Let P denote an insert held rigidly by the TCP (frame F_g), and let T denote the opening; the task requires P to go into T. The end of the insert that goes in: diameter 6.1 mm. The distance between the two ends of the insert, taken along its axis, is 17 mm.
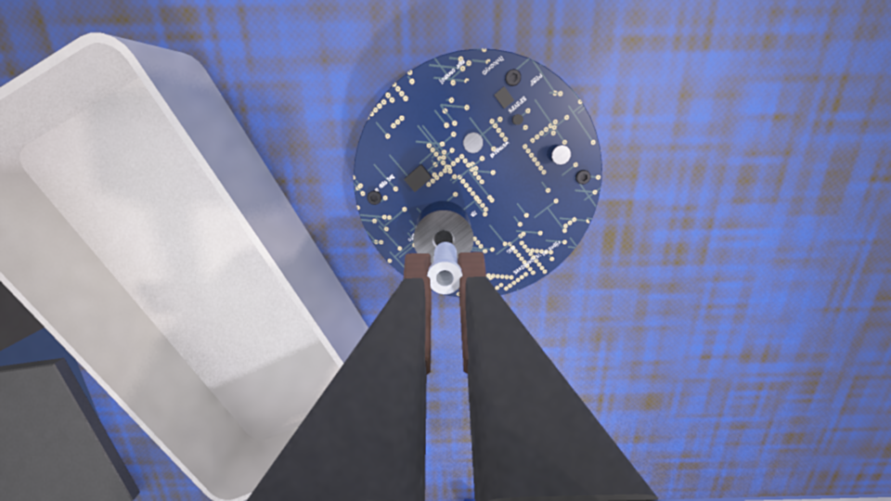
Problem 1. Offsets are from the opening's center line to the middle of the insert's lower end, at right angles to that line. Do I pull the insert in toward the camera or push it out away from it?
Push it out away from the camera, 6 mm.
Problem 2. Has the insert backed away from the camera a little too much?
No
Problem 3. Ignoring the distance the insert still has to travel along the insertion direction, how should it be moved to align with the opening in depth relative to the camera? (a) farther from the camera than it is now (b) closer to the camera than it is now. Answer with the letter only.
a
